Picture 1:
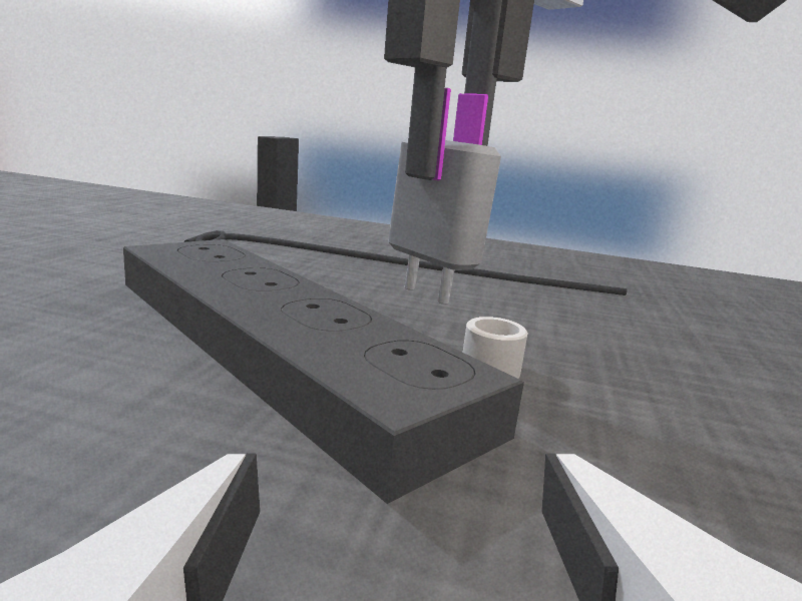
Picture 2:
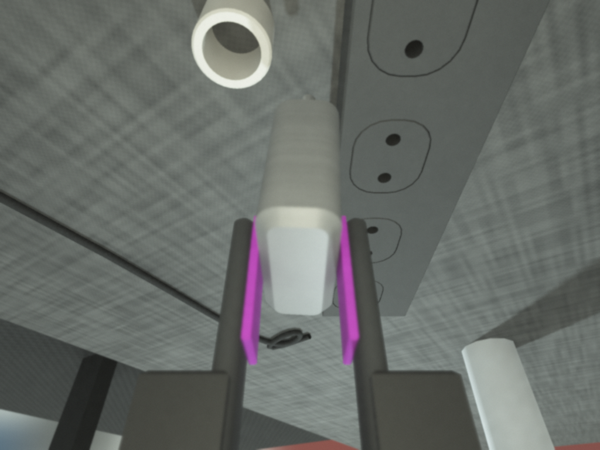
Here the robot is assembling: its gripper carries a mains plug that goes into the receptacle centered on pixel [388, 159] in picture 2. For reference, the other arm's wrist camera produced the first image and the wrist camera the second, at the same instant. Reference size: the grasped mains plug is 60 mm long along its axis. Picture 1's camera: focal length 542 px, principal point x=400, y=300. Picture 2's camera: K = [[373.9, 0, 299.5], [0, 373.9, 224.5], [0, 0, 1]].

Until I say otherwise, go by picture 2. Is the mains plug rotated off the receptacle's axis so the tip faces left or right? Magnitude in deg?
3° right

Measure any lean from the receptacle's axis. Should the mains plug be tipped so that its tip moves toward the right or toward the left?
Its tip should move toward the left.

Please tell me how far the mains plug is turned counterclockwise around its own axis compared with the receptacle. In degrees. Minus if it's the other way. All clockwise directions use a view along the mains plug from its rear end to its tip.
0

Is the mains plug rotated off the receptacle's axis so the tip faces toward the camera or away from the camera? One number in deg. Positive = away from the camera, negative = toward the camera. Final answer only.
1

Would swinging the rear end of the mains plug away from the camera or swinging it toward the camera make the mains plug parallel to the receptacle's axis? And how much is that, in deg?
1° away

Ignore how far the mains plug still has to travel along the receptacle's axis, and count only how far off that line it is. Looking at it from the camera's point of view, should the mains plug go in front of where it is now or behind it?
behind

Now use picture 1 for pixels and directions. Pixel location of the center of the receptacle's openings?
x=326, y=313

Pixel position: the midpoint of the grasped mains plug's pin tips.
x=425, y=295

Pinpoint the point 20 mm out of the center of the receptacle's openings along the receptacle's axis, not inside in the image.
x=328, y=264

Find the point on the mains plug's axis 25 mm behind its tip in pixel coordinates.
x=435, y=233

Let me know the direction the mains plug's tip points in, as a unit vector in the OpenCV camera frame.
[-0.14, 0.95, 0.28]

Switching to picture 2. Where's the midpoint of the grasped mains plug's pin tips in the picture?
x=308, y=125

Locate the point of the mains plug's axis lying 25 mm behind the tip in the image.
x=304, y=176

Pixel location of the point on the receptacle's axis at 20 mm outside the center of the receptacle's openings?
x=397, y=196

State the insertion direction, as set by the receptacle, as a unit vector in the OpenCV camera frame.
[0.00, -0.76, 0.65]

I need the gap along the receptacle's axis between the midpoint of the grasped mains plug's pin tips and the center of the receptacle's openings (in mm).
9.2

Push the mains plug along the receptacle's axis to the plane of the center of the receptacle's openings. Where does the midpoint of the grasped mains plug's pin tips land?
x=307, y=110

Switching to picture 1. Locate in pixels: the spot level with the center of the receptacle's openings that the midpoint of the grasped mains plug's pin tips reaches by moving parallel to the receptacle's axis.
x=423, y=317
